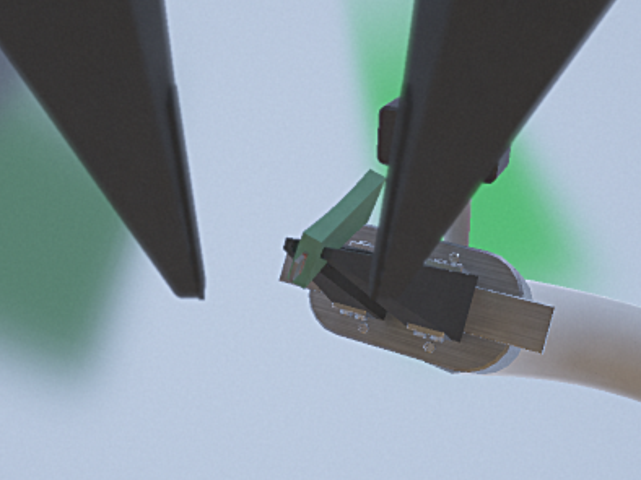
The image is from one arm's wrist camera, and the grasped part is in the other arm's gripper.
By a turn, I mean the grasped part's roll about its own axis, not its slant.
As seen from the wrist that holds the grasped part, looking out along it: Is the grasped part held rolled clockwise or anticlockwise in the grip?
Anticlockwise
